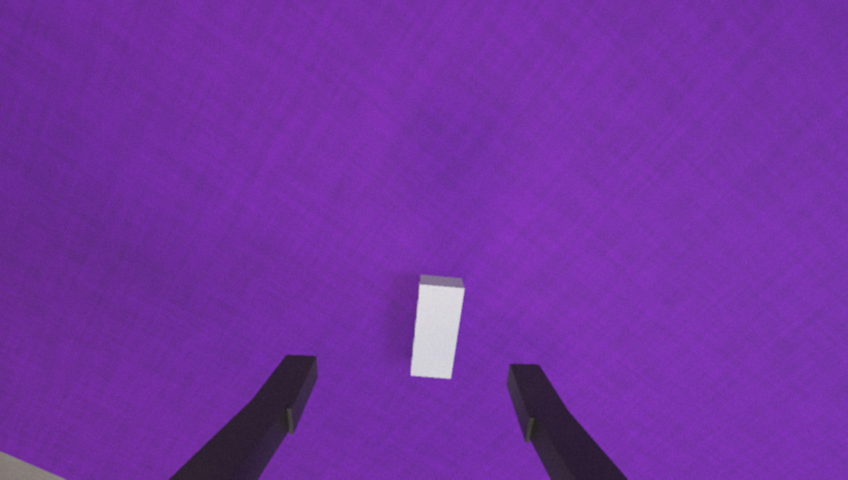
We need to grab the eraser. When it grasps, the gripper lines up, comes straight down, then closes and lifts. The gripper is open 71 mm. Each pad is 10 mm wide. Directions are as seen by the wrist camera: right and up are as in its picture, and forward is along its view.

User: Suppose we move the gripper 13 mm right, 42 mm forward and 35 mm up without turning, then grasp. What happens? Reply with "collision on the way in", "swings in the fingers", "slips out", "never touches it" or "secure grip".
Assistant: never touches it

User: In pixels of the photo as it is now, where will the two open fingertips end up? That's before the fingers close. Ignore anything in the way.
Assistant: (371, 265) and (512, 271)

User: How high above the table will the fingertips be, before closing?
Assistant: 6 mm

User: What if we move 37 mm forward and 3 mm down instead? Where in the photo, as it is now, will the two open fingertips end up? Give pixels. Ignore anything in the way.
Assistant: (342, 343) and (488, 348)

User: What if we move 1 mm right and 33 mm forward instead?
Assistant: (342, 339) and (491, 345)

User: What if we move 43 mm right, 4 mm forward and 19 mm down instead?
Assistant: (433, 412) and (616, 419)
